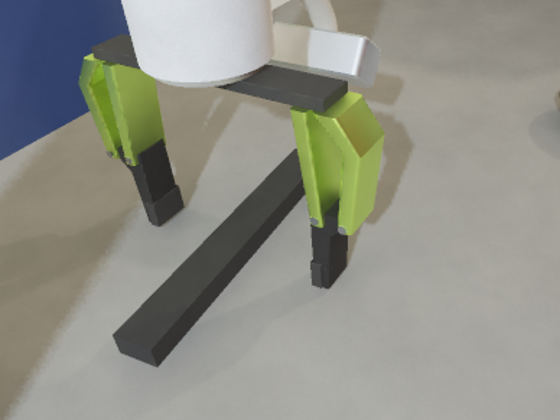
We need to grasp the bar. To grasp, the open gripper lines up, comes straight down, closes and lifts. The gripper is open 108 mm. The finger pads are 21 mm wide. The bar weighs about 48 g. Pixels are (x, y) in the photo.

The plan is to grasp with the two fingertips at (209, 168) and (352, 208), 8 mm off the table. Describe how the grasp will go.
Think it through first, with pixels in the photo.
Way in: clear.
The fingers overlap it by 5 mm from their tips.
Width at the pads: 23 mm
Once gripped, the pads press on it head-on.
Weight: about 48 g
Center of mass: (239, 237), 51 mm horizontally from the middle of where it's gripped
The pads can hold that.
Answer: It's held firmly, and lifts cleanly.
